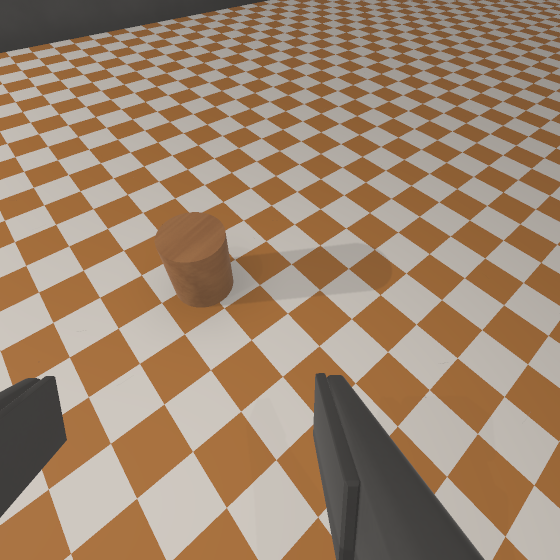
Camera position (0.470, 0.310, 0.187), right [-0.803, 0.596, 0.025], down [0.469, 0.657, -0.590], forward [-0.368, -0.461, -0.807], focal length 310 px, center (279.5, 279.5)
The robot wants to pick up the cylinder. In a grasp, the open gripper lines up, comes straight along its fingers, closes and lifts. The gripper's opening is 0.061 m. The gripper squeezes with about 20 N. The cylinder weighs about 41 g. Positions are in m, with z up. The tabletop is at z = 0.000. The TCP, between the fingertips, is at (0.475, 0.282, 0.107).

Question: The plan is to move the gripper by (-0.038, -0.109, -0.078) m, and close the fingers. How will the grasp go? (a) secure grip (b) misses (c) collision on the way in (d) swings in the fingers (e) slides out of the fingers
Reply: a

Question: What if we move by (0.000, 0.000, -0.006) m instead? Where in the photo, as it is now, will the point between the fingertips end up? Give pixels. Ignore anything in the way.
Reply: (194, 412)

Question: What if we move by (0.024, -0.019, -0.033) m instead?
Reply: (118, 428)
